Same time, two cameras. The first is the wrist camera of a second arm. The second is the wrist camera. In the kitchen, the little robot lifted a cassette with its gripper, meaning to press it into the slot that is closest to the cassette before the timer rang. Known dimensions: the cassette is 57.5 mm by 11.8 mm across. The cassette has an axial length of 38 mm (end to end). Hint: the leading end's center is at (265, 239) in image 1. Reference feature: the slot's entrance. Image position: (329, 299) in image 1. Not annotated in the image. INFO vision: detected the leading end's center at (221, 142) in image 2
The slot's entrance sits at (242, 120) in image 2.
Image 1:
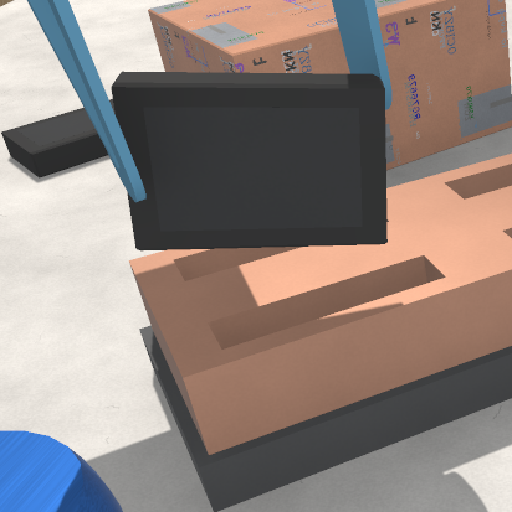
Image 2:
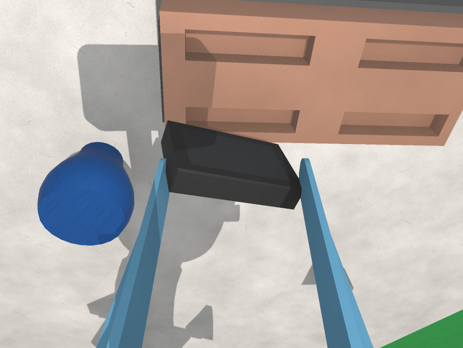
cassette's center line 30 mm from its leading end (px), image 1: (255, 115)
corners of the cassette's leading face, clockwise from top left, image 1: (146, 234), (380, 229), (384, 244), (140, 250)
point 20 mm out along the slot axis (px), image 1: (314, 230)
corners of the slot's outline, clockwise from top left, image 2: (185, 106), (299, 110), (295, 133), (185, 130)
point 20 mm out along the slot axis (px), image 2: (246, 141)
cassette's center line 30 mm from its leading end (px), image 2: (236, 179)
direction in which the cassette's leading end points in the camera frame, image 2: [-0.23, -0.60, 0.77]
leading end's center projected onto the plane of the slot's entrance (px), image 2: (219, 119)
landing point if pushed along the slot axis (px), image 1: (283, 313)
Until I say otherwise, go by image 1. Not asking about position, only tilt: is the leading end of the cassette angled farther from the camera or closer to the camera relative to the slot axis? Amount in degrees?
closer, 5 degrees
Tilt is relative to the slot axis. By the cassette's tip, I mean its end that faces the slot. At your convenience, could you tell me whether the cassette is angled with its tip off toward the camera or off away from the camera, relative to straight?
Toward
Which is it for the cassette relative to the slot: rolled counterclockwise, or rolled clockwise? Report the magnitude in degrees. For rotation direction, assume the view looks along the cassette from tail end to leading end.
clockwise, 17 degrees
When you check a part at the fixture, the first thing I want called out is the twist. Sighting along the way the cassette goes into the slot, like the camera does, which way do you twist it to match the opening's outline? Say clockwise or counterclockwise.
counterclockwise
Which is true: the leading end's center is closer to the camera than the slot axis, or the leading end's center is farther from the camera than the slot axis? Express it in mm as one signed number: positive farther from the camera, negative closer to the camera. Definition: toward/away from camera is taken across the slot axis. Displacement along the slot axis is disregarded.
-2.3
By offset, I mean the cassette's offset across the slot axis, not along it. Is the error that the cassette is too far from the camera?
No
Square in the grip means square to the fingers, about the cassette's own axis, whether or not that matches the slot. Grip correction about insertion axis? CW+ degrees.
-21°
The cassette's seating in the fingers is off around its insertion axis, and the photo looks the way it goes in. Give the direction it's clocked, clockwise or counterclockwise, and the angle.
clockwise, 21°
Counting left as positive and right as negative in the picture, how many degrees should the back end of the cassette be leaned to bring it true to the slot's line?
8°
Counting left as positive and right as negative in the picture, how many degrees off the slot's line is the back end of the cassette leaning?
-8°
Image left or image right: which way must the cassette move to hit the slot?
Image right
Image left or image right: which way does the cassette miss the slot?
Image left
